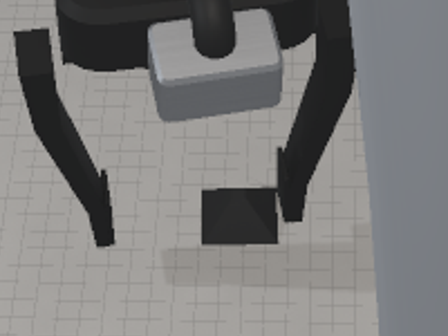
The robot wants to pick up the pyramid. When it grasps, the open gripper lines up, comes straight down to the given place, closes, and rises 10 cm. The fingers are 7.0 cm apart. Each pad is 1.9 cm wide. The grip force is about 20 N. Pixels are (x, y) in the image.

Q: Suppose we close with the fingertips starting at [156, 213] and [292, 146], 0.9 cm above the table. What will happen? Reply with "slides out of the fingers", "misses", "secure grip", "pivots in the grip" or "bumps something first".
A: slides out of the fingers
